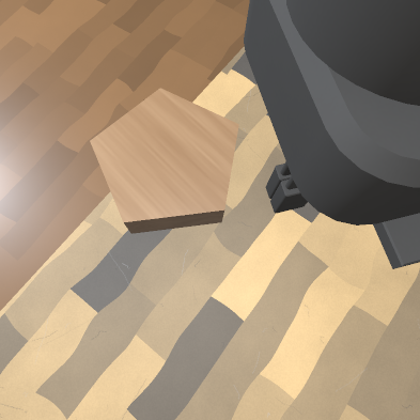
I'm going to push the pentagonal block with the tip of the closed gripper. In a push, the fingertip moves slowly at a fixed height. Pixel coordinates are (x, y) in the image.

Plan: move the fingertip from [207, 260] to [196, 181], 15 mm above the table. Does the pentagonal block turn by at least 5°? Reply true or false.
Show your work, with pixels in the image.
In the image, it goes mostly up.
The center of mass is at [169, 163].
The push's line passes right of the center of mass.
Pushing up, right of the center of mass, turns it counterclockwise.
Answer: true
